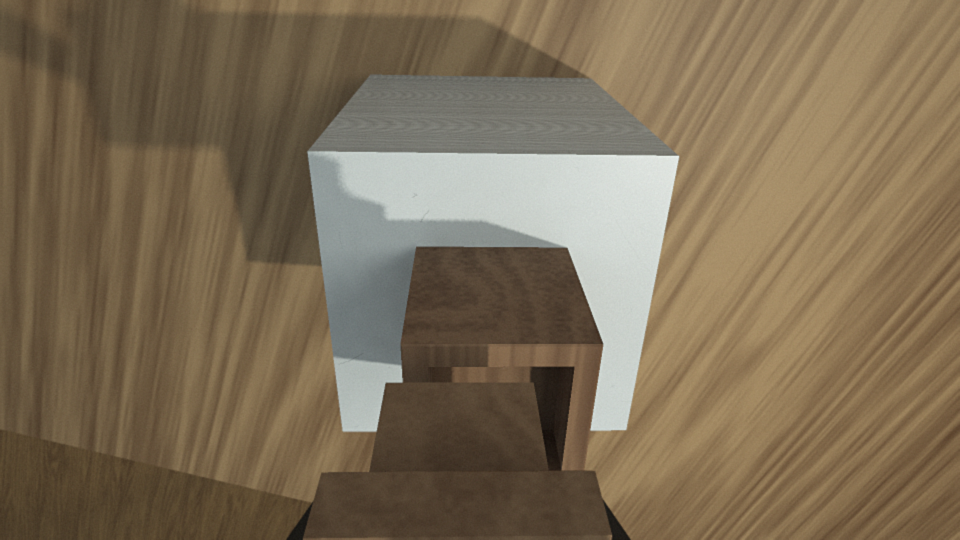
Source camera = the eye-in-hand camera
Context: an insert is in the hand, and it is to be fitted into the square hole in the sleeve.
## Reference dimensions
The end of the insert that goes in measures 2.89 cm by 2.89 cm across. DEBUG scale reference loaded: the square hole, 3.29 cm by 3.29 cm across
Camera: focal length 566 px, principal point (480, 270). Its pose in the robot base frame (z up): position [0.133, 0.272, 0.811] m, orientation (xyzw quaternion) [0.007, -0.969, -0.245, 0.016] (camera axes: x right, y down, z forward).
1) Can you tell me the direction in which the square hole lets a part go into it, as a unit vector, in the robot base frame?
[0.00, 0.00, -1.00]

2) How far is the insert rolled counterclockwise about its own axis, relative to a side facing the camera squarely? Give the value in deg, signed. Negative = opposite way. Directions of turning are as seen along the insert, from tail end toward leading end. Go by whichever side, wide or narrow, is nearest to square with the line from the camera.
0
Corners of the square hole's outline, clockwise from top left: (428, 366), (574, 366), (561, 470), (430, 471)
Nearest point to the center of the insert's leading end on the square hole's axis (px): (502, 464)

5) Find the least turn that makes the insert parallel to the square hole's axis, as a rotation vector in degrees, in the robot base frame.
[0, 0, 0]
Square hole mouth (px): (498, 422)
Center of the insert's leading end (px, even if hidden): (459, 433)
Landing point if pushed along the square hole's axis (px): (459, 391)

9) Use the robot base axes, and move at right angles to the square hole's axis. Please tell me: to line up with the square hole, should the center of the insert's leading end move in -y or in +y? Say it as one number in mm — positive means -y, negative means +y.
-9.3
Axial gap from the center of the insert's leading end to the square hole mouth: 13.1 mm

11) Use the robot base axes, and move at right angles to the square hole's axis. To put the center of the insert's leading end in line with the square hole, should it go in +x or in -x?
-x
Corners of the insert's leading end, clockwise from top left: (392, 383), (526, 383), (519, 477), (398, 478)
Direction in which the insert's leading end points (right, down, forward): [-0.03, -0.47, 0.88]
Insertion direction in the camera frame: [-0.03, -0.48, 0.88]

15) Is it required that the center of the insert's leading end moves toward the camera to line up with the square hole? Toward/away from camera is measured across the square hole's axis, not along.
No

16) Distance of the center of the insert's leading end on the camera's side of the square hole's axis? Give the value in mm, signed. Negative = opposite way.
+9.8
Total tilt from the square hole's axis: 0°
